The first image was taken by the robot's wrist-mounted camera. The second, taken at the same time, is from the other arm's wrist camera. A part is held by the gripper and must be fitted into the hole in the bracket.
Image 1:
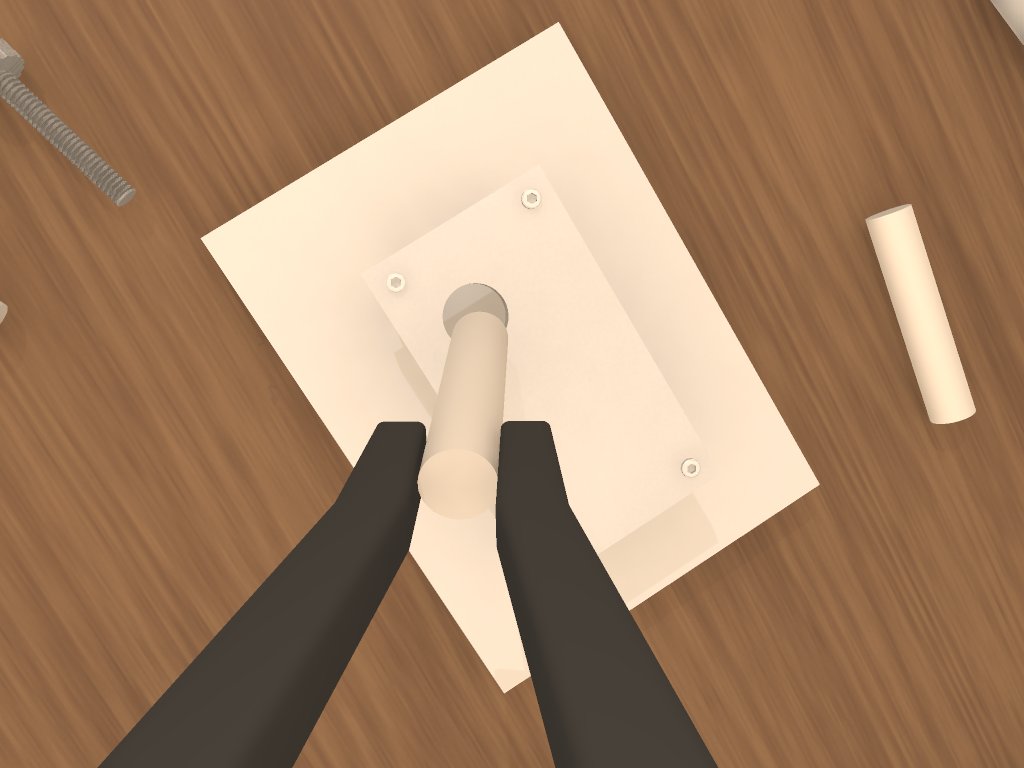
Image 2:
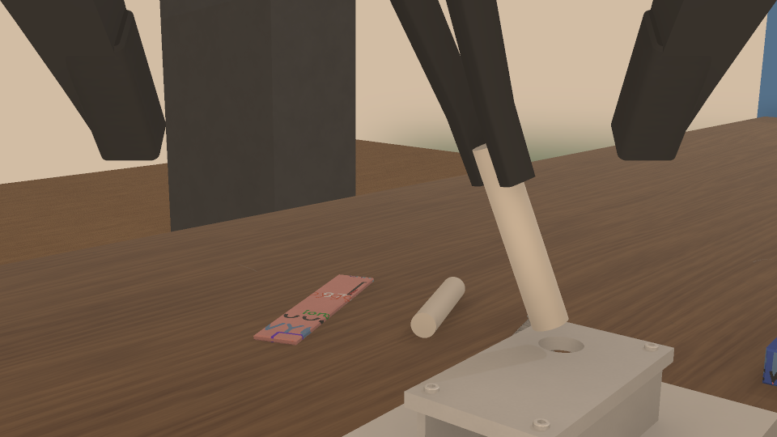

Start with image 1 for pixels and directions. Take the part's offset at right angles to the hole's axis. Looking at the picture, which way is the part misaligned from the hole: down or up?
Down
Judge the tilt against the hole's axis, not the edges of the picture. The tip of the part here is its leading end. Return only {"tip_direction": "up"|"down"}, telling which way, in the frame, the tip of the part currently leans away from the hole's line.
{"tip_direction": "up"}
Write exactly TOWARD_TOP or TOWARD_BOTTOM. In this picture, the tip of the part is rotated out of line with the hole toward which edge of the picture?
TOWARD_TOP
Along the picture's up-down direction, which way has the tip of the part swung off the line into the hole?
Upward
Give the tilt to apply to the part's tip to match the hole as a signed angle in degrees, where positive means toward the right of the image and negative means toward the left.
-9°
